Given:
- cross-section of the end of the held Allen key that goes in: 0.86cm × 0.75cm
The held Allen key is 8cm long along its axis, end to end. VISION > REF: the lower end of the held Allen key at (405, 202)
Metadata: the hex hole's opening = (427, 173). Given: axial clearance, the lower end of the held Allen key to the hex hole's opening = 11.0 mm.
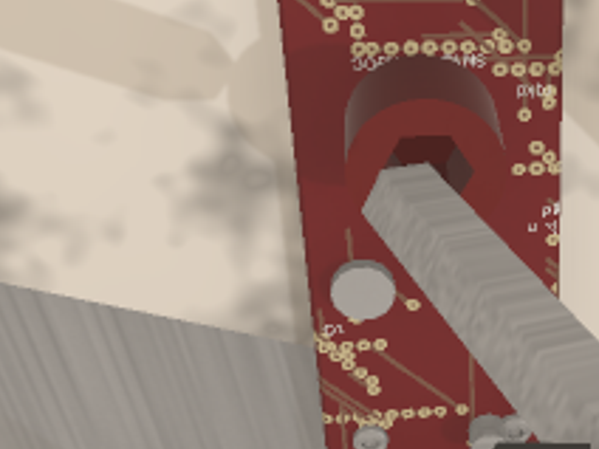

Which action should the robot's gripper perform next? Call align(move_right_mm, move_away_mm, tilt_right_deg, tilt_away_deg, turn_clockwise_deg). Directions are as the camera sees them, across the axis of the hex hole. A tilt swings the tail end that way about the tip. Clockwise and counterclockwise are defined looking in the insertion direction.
align(2.3, 2.8, -16, 5, 0)
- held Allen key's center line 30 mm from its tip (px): (529, 345)
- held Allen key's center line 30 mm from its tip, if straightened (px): (420, 394)
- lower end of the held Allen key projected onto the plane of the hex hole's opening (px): (401, 149)
